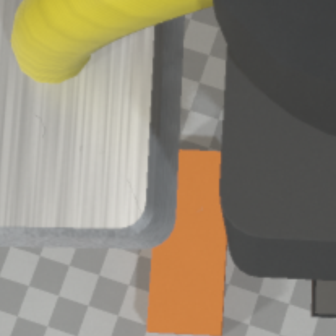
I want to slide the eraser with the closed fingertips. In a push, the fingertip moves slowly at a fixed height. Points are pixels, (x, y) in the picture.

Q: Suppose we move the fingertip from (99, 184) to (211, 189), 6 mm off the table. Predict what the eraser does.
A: It slides, and turns clockwise by about 35° (seen from above).
